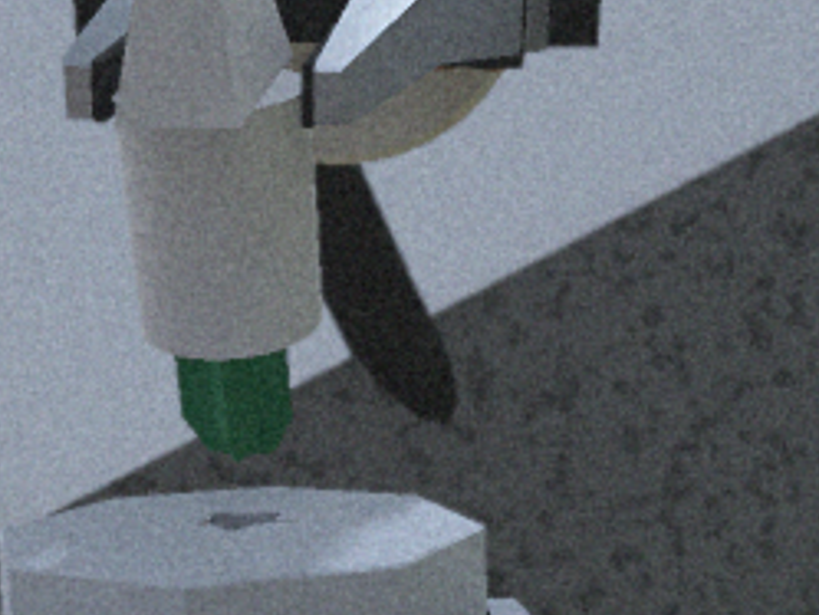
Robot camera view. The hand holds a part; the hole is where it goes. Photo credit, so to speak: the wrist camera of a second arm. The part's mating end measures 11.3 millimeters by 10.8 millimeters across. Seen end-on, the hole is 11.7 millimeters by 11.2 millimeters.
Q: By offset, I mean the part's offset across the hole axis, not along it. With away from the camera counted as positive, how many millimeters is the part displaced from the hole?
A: 7 mm

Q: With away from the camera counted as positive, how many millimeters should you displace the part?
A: -7 mm

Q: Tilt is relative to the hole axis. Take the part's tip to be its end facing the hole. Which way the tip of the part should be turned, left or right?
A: It should be turned to the left.

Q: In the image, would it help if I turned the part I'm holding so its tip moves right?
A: No

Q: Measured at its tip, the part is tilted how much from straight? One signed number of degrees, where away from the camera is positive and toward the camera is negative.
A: +21°

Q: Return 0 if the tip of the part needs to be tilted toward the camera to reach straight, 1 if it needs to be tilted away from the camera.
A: 0

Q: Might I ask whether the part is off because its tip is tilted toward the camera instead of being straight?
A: No
